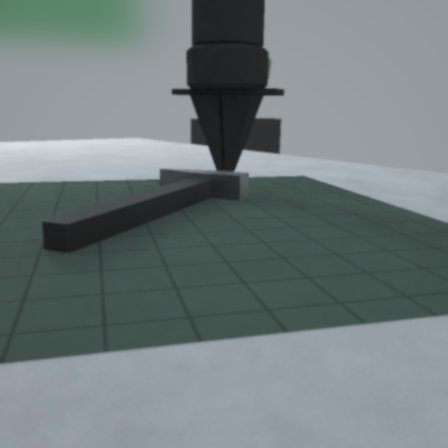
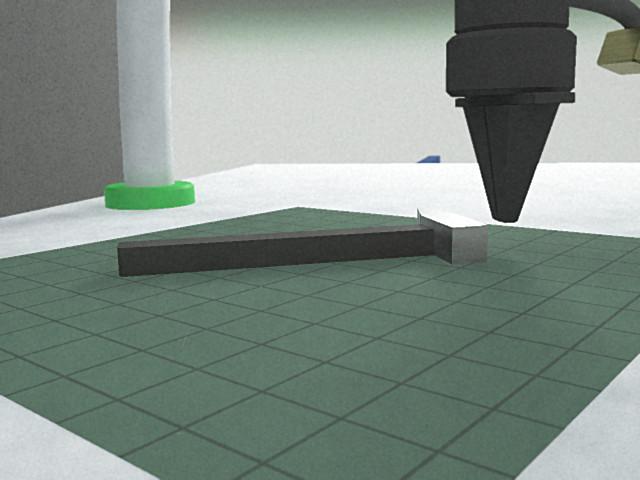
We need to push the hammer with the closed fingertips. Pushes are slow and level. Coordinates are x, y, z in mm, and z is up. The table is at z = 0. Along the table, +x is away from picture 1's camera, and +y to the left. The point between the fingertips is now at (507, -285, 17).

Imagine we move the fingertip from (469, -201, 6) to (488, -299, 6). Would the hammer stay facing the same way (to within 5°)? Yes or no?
No
